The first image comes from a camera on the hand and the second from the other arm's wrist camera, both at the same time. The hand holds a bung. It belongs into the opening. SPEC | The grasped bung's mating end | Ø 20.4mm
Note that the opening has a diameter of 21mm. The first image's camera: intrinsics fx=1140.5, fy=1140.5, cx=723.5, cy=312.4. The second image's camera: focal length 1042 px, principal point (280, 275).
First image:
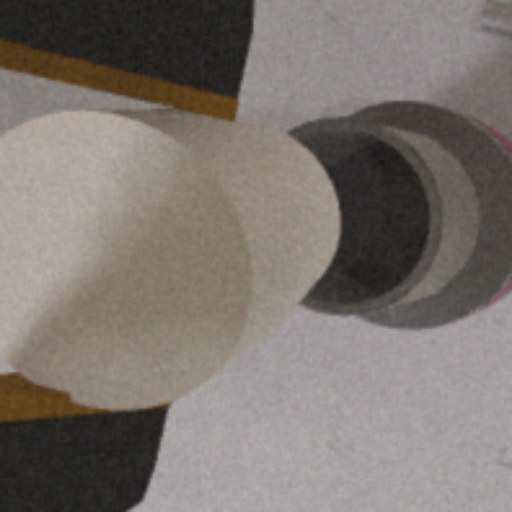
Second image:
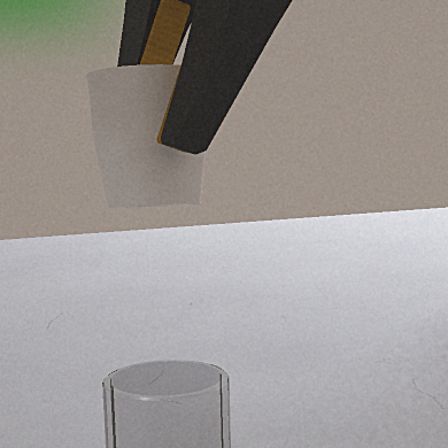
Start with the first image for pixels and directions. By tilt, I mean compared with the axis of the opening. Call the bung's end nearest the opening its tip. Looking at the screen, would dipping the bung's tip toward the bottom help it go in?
Yes
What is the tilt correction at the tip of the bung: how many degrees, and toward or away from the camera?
4° away from the camera
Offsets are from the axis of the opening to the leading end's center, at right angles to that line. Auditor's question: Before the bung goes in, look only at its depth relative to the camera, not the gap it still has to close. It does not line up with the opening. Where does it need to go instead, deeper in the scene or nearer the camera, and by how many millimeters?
Deeper in the scene, 1.4 mm
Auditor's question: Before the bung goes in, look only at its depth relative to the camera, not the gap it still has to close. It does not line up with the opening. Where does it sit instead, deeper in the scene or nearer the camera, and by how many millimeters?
Nearer the camera, 1.4 mm
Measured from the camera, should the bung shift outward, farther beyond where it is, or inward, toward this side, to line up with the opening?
Outward
